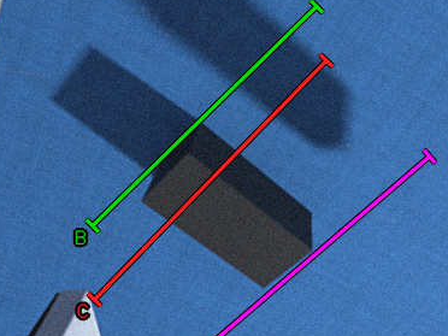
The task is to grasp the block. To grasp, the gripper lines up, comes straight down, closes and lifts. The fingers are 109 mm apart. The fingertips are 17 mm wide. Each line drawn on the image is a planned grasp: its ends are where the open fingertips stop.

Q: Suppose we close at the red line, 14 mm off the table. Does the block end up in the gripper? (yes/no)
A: yes
